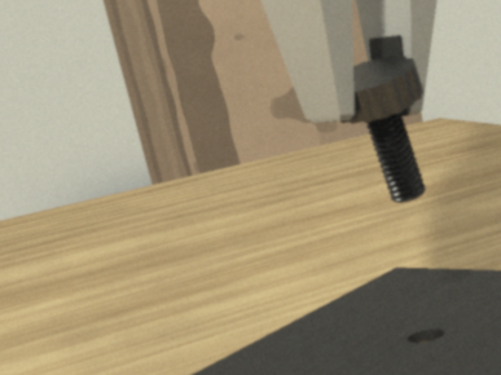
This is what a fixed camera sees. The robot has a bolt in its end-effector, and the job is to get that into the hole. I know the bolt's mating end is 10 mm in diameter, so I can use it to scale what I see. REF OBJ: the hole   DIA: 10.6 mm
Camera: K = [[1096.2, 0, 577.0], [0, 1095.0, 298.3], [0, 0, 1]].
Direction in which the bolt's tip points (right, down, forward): [0.21, 0.84, 0.51]
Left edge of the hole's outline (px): x=407, y=339
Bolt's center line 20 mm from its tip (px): x=386, y=126
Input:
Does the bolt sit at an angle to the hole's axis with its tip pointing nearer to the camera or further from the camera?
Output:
Further
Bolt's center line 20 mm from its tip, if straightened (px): x=394, y=121
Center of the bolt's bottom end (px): x=408, y=194
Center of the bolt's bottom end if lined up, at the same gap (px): x=398, y=196
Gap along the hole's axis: 40.6 mm
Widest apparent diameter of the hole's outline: 38 px
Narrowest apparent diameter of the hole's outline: 12 px
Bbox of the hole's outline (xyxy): [407, 329, 444, 343]
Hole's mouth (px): x=425, y=335
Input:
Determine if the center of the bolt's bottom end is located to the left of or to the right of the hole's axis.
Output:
Right
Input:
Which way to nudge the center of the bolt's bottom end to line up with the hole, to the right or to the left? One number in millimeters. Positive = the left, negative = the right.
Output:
2.7
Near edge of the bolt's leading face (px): x=410, y=201
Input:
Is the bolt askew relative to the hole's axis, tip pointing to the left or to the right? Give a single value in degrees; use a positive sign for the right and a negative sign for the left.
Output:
7.0
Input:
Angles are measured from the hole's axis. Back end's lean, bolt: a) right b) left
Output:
b
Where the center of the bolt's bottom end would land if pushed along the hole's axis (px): x=435, y=334
